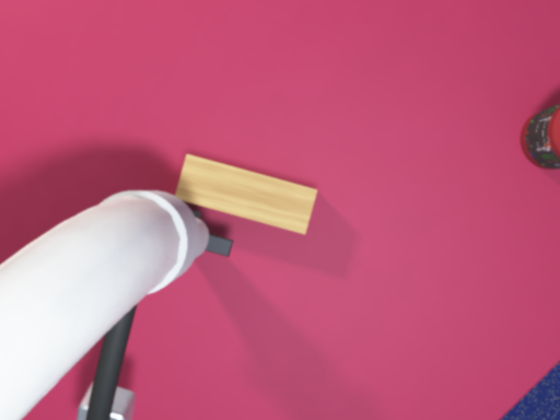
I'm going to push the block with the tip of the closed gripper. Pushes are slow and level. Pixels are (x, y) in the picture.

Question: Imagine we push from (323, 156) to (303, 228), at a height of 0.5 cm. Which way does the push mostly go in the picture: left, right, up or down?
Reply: down

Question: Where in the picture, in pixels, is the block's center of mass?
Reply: (246, 194)

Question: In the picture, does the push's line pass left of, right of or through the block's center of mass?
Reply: Right of it

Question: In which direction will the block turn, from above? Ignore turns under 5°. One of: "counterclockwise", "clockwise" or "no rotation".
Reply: clockwise
